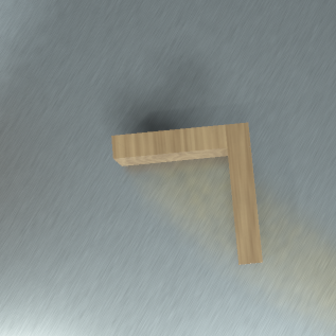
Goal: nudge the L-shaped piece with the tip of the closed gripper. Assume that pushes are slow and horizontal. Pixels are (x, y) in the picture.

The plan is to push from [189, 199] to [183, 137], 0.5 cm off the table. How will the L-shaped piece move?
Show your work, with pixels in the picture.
In the picture, it goes mostly up.
The center of mass is at [211, 173].
The push's line passes left of the center of mass.
Pushing up, left of the center of mass, turns it clockwise.
Answer: It slides, and turns clockwise by about 25° (seen from above).
